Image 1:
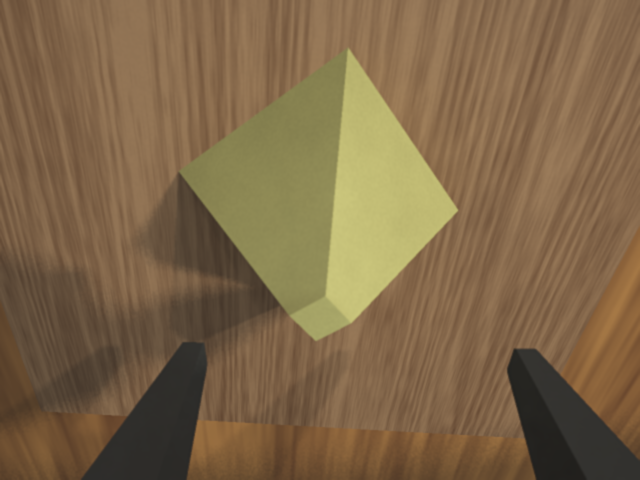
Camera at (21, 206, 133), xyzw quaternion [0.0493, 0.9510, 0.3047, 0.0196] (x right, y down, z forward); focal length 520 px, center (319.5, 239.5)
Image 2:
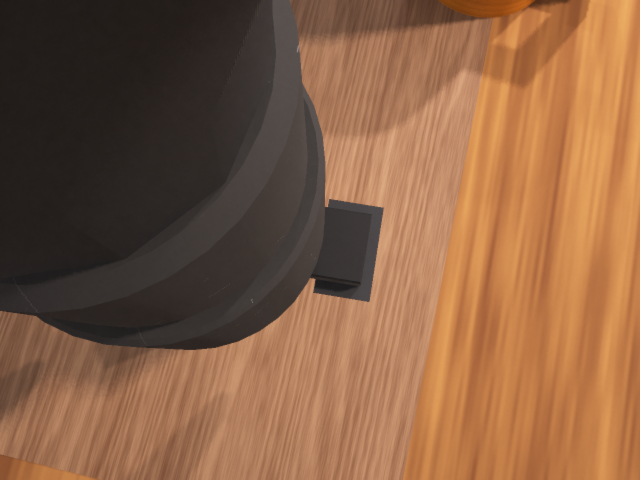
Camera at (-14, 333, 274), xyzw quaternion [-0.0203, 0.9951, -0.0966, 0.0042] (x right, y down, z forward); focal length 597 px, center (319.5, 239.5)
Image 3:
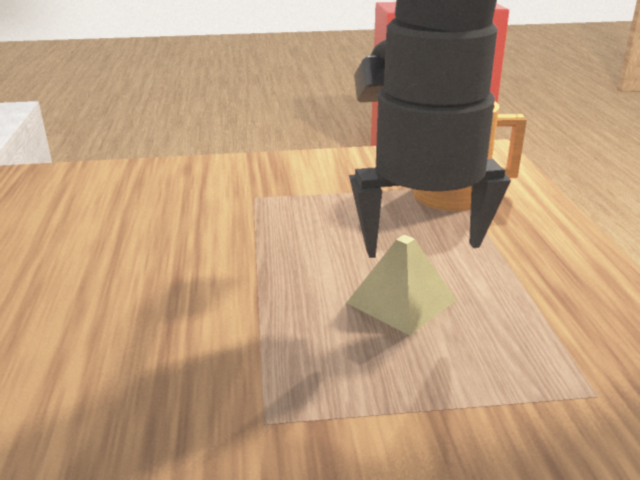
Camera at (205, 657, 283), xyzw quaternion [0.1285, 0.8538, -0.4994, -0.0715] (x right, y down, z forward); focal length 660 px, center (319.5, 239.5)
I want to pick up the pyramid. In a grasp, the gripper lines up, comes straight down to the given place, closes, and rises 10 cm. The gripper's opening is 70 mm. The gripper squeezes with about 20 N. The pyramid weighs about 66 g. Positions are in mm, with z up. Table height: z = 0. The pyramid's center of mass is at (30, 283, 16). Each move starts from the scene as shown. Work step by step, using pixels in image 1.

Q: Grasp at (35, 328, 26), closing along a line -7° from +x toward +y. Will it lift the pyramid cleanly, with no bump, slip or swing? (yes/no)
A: Open fingertips: (204, 360) and (435, 365)
Their height above the table: 26 mm
Way in: clear.
Between the pads: nothing. They close 17 mm to the side of it.
Answer: no

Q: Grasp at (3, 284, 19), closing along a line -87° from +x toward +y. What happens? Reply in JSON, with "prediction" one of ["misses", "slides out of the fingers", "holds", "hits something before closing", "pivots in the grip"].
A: Open fingertips: (414, 92) and (428, 316)
Their height above the table: 19 mm
Way in: clear.
The fingers overlap it by 9 mm from their tips.
They meet a corner or a slope.
That's too steep for friction to hold.
Answer: {"prediction": "slides out of the fingers"}
